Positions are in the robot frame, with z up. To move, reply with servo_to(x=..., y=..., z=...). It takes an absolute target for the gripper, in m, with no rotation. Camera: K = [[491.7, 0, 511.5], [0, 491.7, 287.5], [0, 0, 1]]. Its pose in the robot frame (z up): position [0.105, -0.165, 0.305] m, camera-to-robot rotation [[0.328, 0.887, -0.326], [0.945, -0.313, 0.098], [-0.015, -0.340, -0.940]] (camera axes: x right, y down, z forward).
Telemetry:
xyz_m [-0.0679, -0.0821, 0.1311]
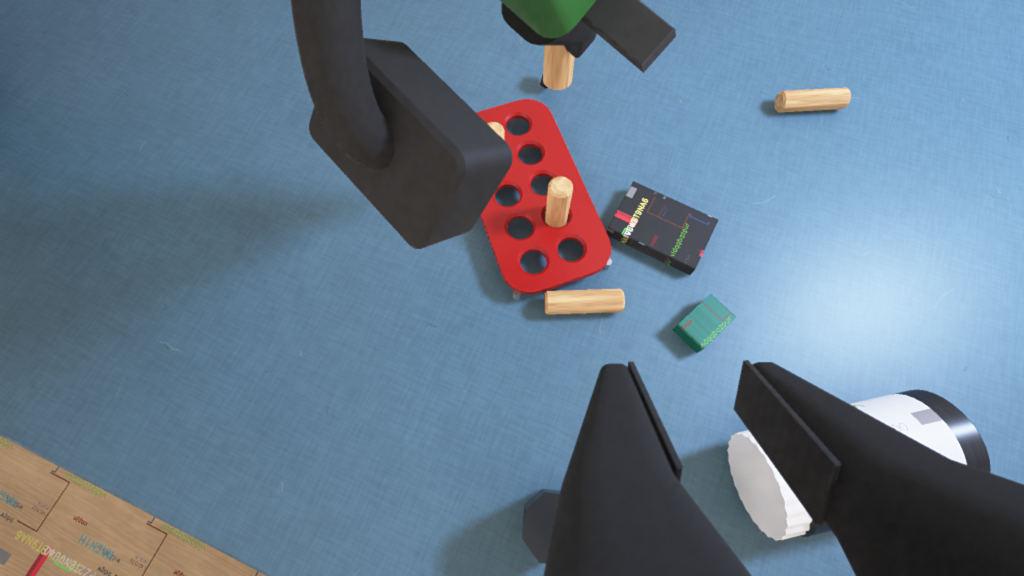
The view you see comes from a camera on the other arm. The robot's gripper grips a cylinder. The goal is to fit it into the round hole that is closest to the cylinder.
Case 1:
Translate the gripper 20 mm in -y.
servo_to(x=-0.0679, y=-0.1021, z=0.1311)
